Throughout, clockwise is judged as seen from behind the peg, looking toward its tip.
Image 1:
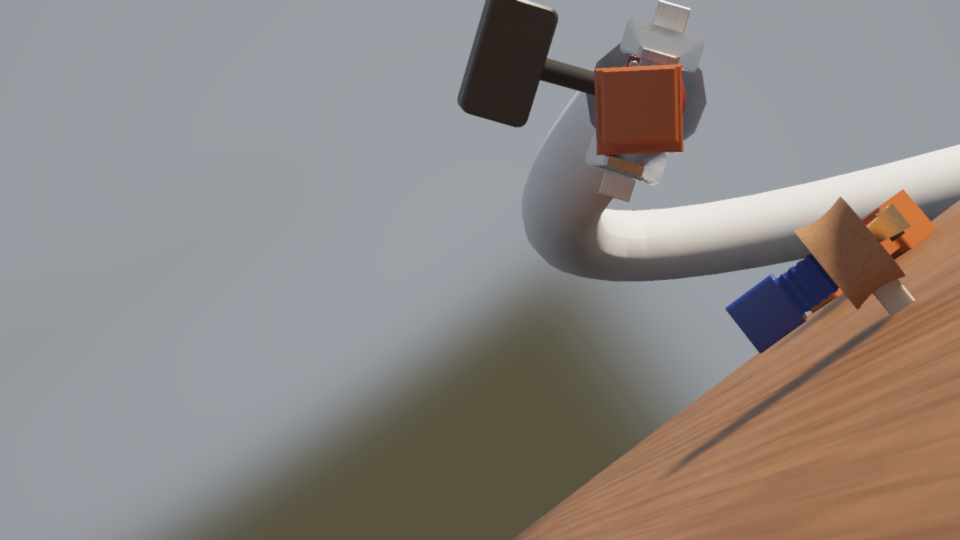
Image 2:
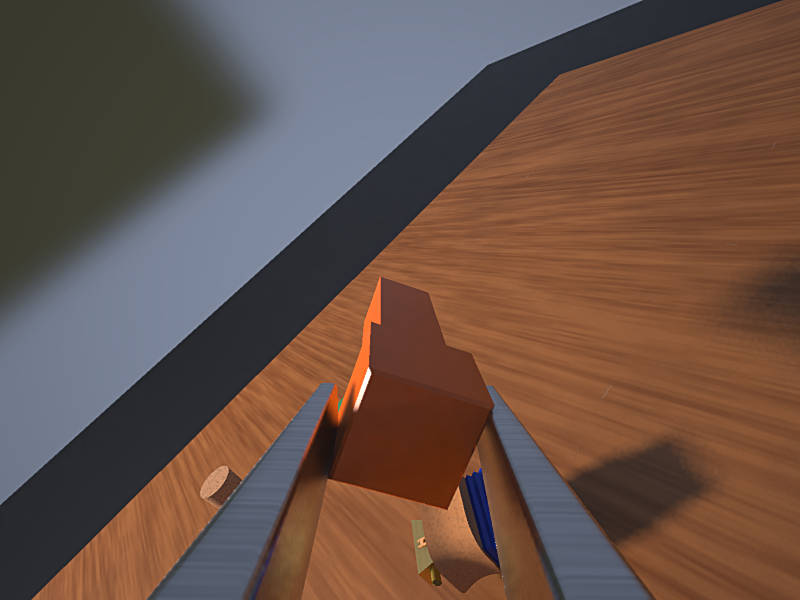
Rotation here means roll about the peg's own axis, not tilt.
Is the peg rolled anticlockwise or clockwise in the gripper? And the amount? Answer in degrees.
Clockwise, 19.0 degrees
